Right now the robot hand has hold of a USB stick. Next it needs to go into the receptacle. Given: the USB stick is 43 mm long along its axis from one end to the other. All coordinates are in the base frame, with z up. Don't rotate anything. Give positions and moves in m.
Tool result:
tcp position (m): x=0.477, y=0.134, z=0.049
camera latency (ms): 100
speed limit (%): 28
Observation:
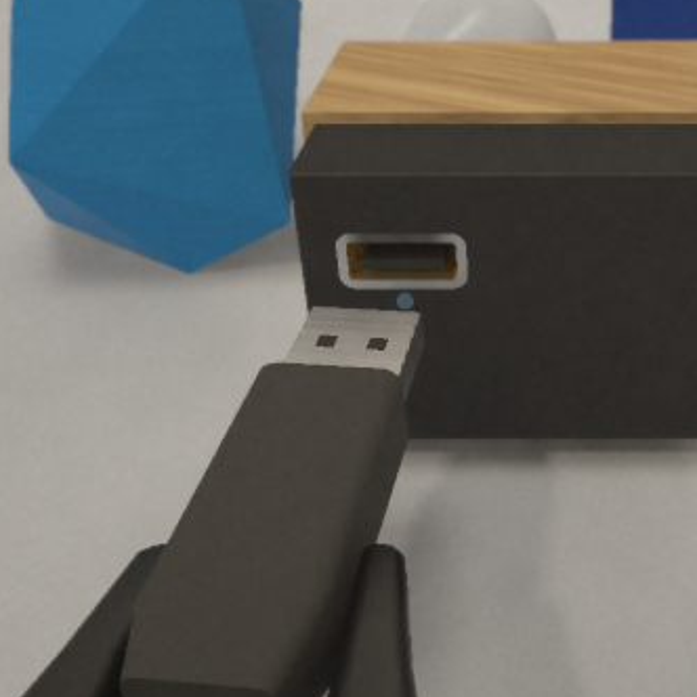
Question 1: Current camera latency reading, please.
100 ms
